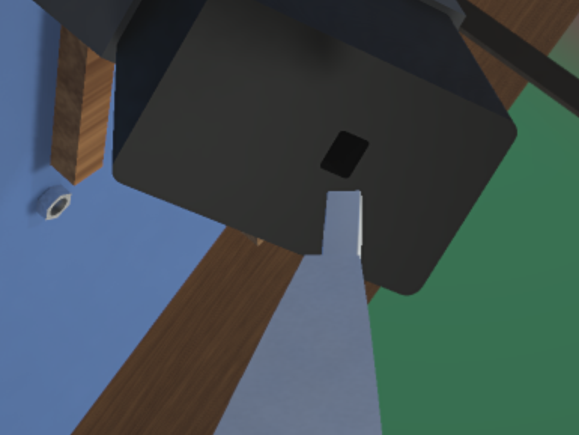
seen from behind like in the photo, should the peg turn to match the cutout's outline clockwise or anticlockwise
clockwise
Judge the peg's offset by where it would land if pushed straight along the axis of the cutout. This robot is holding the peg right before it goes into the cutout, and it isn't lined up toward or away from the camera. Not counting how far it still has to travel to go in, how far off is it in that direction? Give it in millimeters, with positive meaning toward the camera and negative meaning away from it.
+8 mm
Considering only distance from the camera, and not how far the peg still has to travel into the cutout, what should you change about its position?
Move it farther from the camera
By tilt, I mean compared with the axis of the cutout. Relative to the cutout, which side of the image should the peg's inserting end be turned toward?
Left
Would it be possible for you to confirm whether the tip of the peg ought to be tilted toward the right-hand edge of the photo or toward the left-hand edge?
It ought to be tilted toward the left-hand edge.
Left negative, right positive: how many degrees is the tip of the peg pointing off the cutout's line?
10.9°
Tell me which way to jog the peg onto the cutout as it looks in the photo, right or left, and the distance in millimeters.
Right, 3 millimeters
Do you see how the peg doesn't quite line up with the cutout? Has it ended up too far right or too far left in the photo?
It's ended up too far left.
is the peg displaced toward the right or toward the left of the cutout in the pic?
toward the left
